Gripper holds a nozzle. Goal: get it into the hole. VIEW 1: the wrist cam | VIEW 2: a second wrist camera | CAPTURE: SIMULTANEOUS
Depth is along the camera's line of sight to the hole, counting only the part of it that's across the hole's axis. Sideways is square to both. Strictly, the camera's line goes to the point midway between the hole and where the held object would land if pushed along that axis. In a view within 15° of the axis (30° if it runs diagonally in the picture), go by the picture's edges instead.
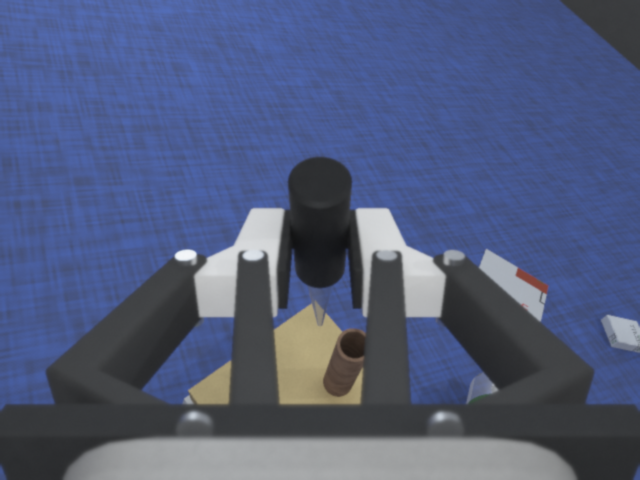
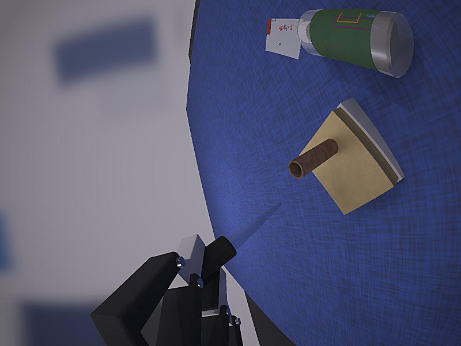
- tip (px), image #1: (320, 323)
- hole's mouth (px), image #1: (354, 344)
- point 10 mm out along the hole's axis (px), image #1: (358, 335)
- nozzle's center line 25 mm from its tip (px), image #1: (320, 295)
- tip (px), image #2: (280, 203)
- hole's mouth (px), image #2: (295, 169)
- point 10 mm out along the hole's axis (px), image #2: (285, 175)
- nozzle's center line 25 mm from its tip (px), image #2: (254, 225)
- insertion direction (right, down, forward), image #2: [0.83, -0.42, 0.38]
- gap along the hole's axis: 19.9 mm
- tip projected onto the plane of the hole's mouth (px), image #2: (299, 189)
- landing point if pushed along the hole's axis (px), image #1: (314, 343)

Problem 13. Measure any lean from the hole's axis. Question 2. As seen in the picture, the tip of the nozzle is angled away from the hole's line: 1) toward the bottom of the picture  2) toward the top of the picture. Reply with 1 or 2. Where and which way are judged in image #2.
2

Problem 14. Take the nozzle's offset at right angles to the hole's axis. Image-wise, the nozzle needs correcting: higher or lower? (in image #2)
Higher

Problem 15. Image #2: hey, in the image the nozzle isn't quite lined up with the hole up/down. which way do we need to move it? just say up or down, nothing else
up

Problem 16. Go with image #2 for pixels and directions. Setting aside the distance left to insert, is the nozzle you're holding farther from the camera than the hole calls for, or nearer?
Farther

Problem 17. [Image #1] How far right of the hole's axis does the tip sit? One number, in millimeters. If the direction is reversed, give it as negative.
-15.3

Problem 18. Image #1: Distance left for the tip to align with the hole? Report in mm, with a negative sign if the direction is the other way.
-15.3
